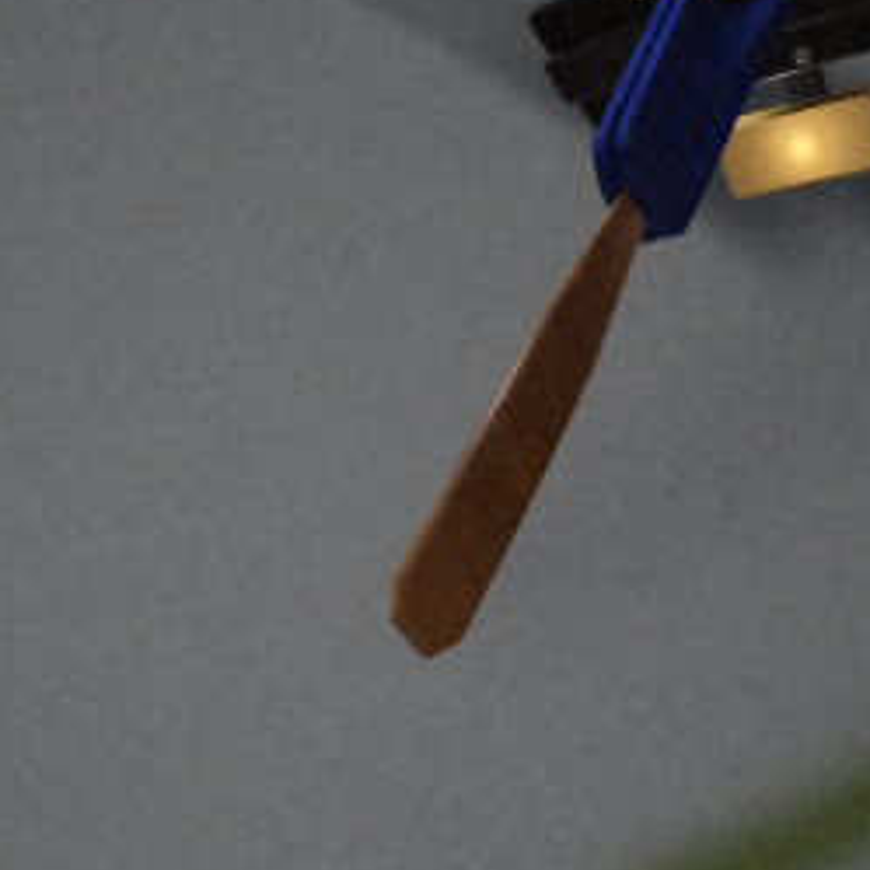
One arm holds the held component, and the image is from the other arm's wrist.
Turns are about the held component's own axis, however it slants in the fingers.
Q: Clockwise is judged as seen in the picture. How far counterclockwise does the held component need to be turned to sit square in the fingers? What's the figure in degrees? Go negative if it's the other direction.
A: 0.0
